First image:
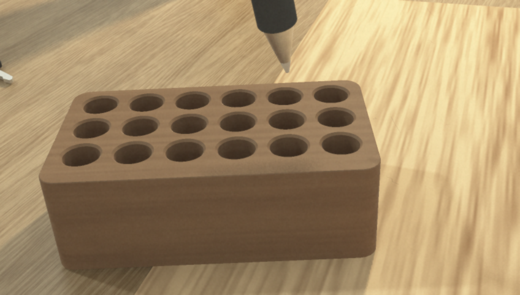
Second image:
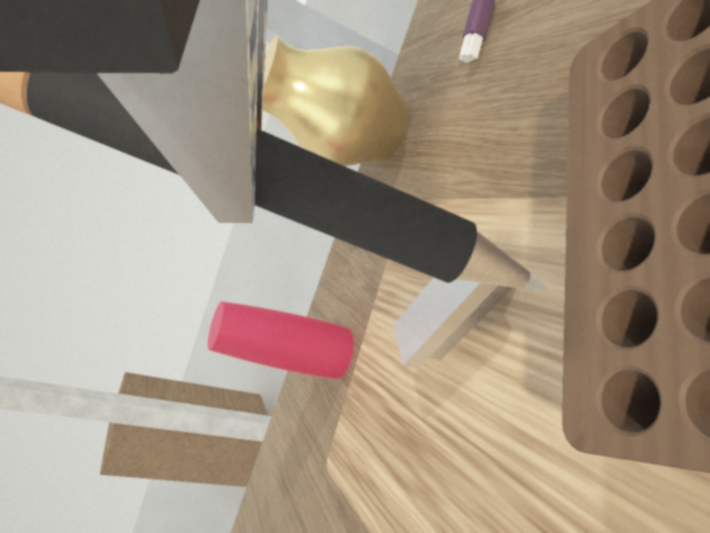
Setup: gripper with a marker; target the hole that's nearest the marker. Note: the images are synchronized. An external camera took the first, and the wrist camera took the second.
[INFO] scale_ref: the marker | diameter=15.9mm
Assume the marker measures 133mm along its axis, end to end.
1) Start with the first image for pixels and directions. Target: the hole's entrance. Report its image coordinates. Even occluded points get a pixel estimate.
(288, 145)
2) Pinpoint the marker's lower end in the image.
(287, 71)
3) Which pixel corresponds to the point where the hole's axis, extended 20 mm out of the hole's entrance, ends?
(287, 104)
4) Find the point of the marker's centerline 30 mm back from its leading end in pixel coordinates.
(274, 10)
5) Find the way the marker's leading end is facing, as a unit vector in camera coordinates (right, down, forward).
[0.19, 0.71, 0.68]
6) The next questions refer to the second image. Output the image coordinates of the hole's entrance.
(625, 317)
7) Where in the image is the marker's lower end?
(545, 288)
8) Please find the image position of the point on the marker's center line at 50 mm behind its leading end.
(363, 212)
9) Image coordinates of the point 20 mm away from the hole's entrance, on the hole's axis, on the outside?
(577, 300)
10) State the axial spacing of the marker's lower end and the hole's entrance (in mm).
34.3 mm
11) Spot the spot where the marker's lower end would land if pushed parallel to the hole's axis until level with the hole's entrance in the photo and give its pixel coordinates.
(632, 318)
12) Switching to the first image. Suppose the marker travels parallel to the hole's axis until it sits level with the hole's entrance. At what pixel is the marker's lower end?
(289, 142)
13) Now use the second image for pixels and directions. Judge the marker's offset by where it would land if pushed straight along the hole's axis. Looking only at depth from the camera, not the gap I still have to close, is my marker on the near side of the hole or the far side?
It's on the near side.
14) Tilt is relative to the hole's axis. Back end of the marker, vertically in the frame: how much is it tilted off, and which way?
3°, up
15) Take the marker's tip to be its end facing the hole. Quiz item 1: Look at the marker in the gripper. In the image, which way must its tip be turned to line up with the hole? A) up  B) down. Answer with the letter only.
A
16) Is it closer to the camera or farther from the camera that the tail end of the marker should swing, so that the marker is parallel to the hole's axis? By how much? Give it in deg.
closer, 14°
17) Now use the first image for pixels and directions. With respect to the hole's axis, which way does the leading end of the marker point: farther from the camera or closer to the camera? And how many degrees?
farther, 11°
